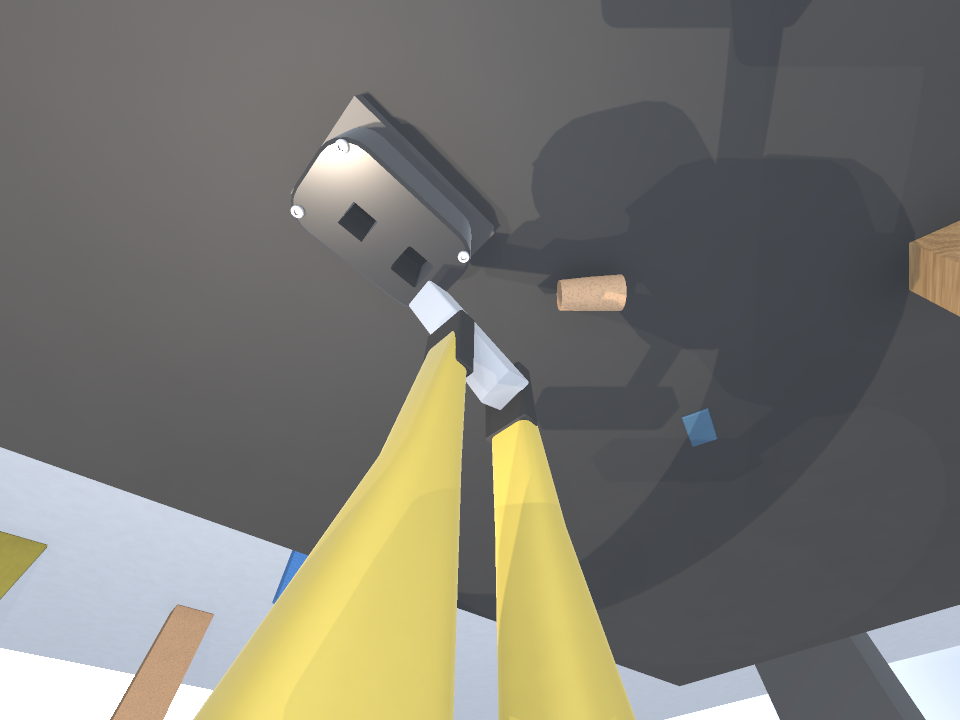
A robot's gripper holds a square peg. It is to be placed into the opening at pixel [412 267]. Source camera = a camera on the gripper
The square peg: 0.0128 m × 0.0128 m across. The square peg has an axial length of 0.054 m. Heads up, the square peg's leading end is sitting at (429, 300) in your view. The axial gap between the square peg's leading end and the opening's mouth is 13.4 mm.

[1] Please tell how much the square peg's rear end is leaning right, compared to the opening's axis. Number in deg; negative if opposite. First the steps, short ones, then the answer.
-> Tip at (429, 300)
50 mm back along its center line: (498, 383)
If it were straight, that would be at (412, 382)
The difference has a component of 86.2 px right
At about 3.33 px/mm, that's 86.2 / 3.33 = 25.9 mm
Its rear end leans asin(25.9 / 50) = 31° that way, so its tip points left
=> 31
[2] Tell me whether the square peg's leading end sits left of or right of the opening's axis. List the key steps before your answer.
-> Tip at (429, 300), opening at (412, 267)
Gap along the axis ≈ 13.4 mm
Pushed straight in, it lands at (433, 284)
Its miss has a component of 24.6 px right
Scale that way ≈ 2.51 px/mm
Offset = 24.6 / 2.51 = 9.8 mm
=> right
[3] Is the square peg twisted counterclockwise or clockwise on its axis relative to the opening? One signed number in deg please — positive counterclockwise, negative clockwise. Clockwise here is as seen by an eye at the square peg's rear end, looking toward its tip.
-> -3
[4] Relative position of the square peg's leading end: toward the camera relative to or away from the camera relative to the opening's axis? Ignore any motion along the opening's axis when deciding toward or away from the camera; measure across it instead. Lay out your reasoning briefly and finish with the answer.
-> Tip at (429, 300), opening at (412, 267)
Gap along the axis ≈ 13.4 mm
Pushed straight in, it lands at (433, 284)
Its miss has a component of 10.4 px away from the camera
Scale that way ≈ 2.24 px/mm
Offset = 10.4 / 2.24 = 4.6 mm
=> away
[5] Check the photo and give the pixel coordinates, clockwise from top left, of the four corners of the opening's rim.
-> (409, 245), (434, 267), (414, 288), (389, 267)
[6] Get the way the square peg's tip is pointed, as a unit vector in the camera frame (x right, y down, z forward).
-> [-0.50, -0.61, 0.61]
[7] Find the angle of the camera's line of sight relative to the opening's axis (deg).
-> 25
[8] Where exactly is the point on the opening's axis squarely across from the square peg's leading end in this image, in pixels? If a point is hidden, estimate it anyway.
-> (407, 282)
